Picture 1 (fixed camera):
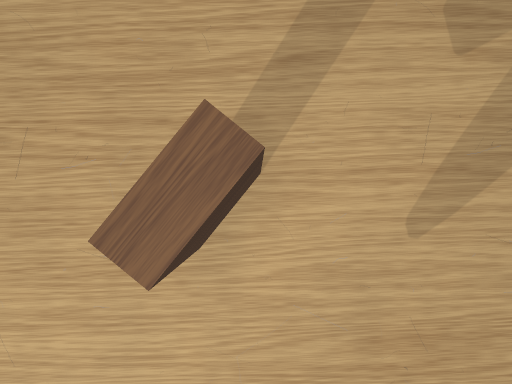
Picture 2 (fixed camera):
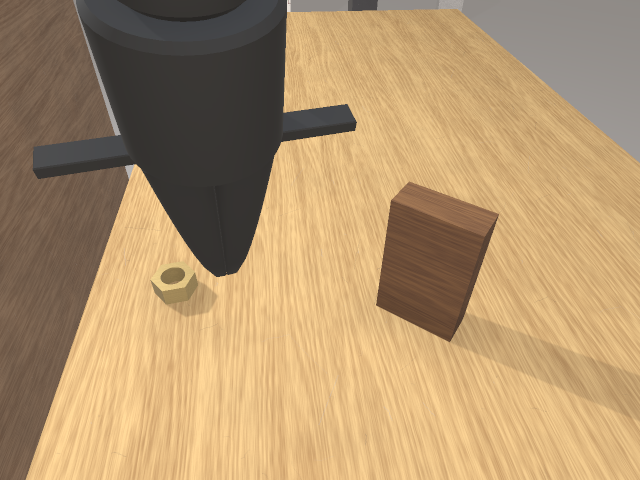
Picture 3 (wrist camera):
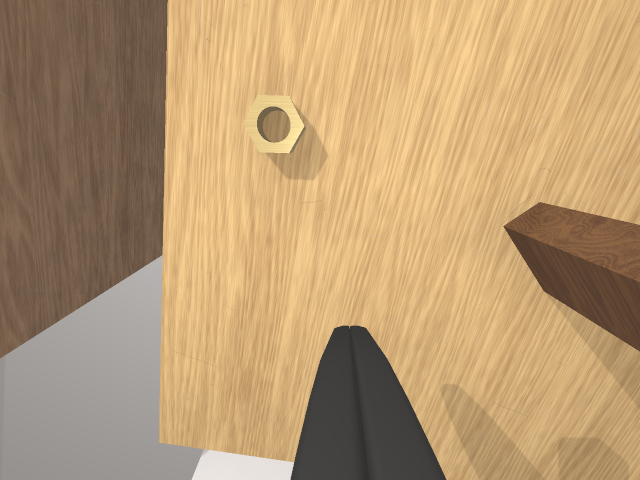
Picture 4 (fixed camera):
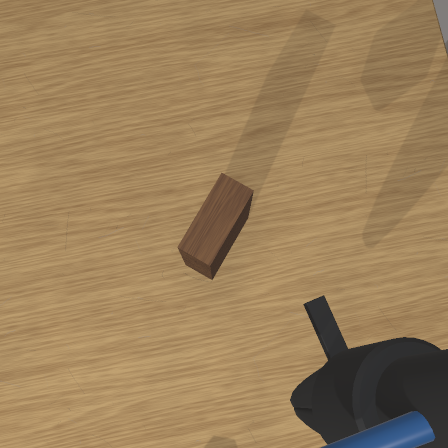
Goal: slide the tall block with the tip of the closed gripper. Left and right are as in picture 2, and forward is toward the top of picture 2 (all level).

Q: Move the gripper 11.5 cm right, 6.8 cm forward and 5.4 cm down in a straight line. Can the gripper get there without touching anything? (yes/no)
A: no
